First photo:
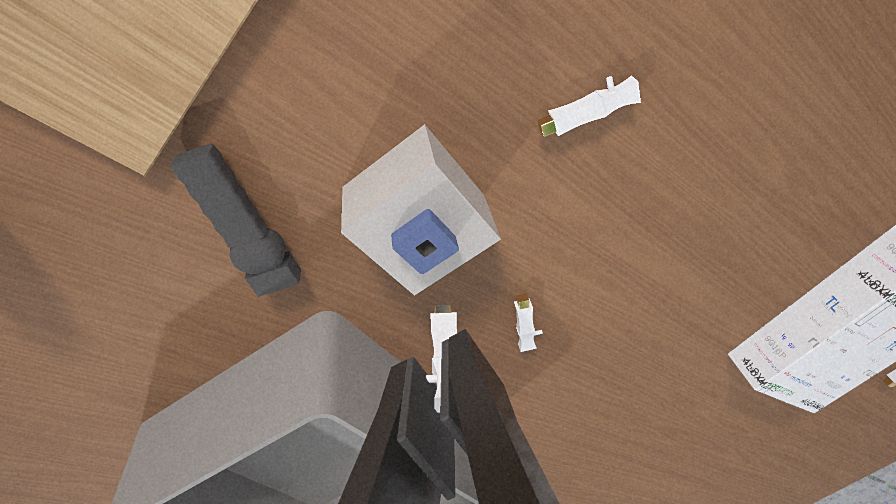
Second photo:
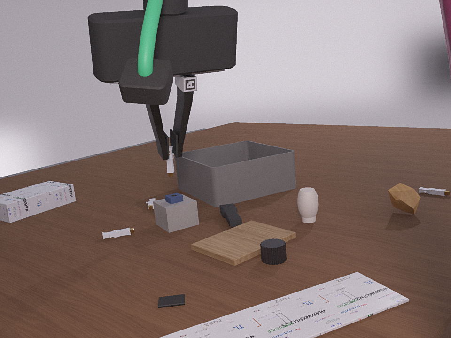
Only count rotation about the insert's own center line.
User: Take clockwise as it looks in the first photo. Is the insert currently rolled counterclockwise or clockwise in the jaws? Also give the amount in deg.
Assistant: 31 deg clockwise
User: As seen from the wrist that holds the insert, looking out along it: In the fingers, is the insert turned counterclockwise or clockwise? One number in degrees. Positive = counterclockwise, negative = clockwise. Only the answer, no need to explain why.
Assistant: -31
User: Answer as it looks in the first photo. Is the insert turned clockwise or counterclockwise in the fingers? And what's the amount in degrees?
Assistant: 31 deg clockwise
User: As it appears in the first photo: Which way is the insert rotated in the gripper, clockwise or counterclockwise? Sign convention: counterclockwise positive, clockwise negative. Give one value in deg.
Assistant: -31
